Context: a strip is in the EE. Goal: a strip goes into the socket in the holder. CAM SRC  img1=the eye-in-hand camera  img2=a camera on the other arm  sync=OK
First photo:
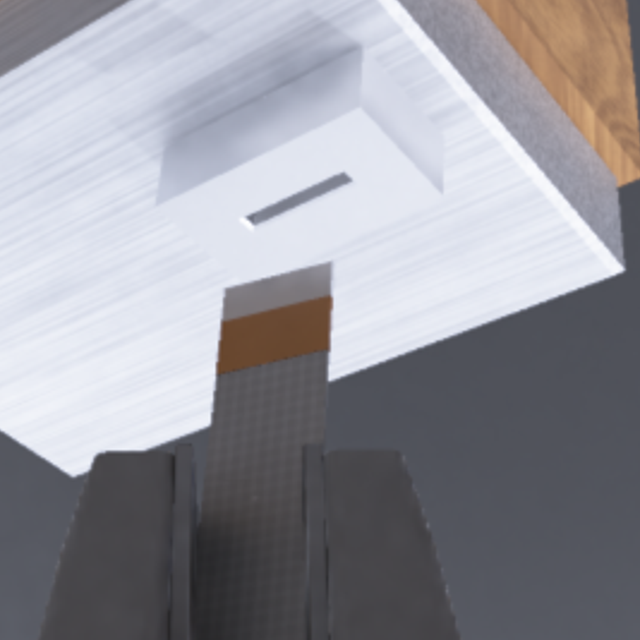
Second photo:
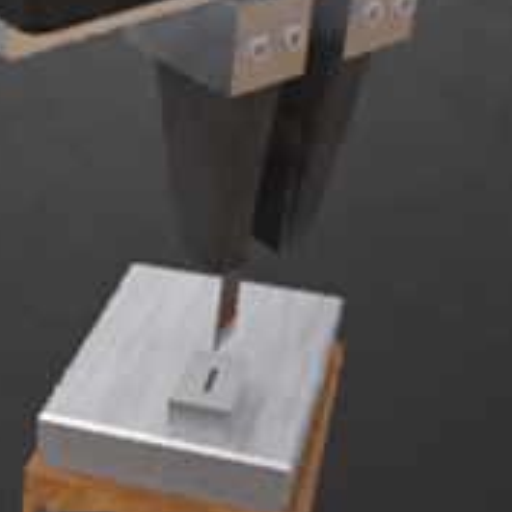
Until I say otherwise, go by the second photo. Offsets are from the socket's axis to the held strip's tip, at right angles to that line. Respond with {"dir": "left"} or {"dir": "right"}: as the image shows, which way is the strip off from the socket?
{"dir": "right"}

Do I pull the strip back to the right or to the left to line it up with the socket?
left

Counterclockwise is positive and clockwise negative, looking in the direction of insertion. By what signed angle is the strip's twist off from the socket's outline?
-11°

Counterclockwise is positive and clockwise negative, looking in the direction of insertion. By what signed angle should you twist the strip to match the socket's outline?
+11°

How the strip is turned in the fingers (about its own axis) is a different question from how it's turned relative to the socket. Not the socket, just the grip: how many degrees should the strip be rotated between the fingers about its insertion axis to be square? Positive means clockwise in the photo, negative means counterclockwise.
27°

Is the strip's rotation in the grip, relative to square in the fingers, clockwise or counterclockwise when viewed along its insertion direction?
Counterclockwise
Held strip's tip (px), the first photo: [278, 276]
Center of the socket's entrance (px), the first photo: [297, 202]
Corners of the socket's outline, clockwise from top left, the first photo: [243, 219], [343, 173], [353, 183], [253, 228]
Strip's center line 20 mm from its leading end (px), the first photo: [263, 459]
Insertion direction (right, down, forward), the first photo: [0.07, -0.82, 0.57]
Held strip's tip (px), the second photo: [223, 340]
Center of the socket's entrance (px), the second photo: [210, 378]
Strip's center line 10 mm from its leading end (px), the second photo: [228, 302]
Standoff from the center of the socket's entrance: 10.7 mm
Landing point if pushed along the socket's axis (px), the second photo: [218, 379]
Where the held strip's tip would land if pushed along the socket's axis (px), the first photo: [286, 191]
